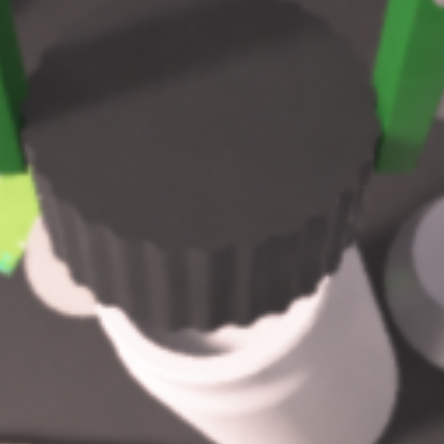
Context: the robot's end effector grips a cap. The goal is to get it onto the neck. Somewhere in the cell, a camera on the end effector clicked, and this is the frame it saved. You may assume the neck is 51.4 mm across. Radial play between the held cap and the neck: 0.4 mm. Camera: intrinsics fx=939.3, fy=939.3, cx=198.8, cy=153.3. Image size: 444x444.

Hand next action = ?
Swing the cap's back end 15° left and 10° down in the image, pivoting on its leading end. Shift the cap 4.9 mm left and 2.8 mm down in the image. Then slide it straight on.

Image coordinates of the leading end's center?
(200,190)

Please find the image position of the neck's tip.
(209,255)

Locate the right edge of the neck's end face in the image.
(330,242)

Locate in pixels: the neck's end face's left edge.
(95,267)

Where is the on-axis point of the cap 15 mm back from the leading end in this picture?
(200,138)

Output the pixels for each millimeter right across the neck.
4.8

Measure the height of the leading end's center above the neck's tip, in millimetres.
23.8

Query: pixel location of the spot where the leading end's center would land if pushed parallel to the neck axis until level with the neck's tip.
(232,240)
